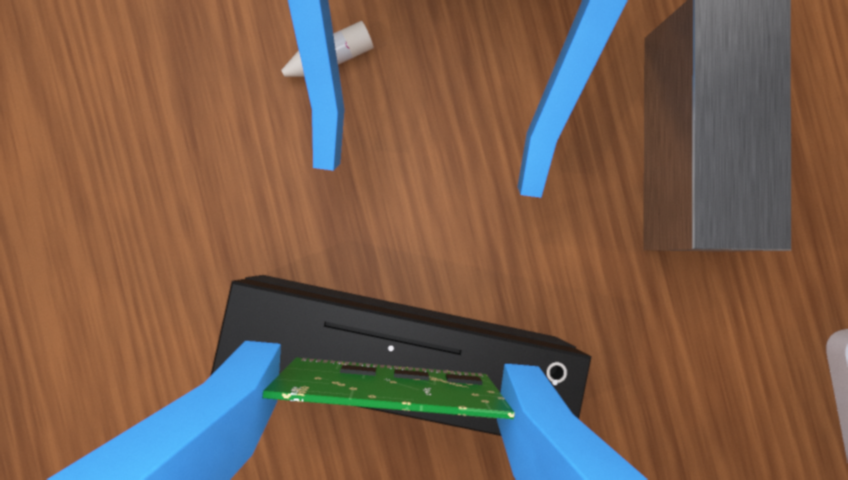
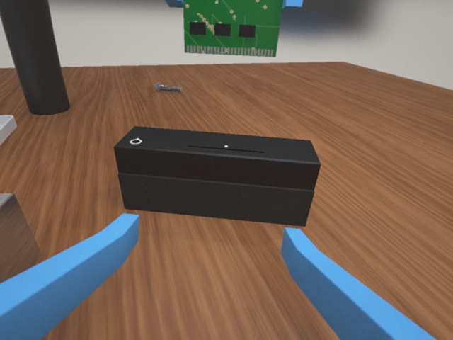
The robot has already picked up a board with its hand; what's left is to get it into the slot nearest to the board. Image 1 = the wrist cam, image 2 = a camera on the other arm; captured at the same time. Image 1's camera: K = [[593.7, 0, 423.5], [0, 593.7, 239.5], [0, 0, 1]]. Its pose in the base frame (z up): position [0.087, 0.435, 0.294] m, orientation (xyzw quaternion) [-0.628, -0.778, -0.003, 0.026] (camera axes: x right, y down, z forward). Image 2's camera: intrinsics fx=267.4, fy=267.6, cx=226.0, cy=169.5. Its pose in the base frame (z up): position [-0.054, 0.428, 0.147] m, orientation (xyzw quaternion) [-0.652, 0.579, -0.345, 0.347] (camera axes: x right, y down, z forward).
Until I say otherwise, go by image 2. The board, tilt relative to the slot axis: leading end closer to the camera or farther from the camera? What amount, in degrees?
0°

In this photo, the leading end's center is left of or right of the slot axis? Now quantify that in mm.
0.0 mm

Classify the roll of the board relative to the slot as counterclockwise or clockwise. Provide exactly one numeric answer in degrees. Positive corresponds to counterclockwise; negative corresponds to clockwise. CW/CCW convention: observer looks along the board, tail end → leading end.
+7

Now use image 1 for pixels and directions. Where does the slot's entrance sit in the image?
(393, 338)

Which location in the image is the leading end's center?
(391, 368)

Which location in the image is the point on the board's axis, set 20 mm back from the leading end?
(390, 383)

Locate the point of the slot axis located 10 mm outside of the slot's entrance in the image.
(392, 342)

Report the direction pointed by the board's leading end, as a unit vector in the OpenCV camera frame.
[-0.04, 0.03, 1.00]

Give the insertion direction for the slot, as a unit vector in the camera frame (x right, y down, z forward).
[-0.04, 0.03, 1.00]

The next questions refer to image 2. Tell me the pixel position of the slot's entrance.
(225, 149)

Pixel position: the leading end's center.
(230, 54)

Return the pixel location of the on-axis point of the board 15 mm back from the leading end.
(231, 26)

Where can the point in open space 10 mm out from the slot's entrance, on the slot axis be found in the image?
(226, 136)

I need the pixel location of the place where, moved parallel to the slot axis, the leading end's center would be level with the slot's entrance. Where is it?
(225, 149)

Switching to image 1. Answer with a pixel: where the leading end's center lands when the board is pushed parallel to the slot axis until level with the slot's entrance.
(393, 338)
